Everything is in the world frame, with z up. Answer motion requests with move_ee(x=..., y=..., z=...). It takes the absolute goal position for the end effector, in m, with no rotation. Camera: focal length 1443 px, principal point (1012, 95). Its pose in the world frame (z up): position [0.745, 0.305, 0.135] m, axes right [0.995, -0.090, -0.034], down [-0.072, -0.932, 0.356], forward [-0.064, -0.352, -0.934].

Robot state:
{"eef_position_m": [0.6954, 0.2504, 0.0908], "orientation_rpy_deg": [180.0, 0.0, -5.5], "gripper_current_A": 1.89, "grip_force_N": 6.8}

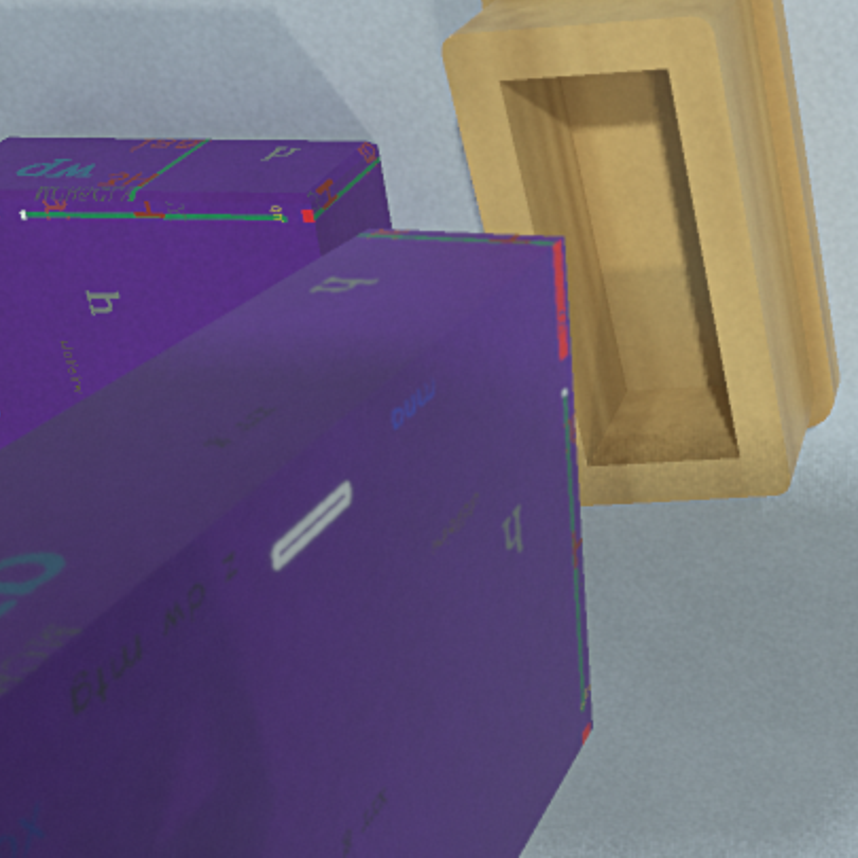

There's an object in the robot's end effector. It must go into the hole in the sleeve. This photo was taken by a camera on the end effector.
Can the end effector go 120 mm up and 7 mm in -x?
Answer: move_ee(x=0.6884, y=0.2504, z=0.2108)
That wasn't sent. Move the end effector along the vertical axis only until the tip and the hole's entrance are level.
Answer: move_ee(x=0.6954, y=0.2504, z=0.0625)
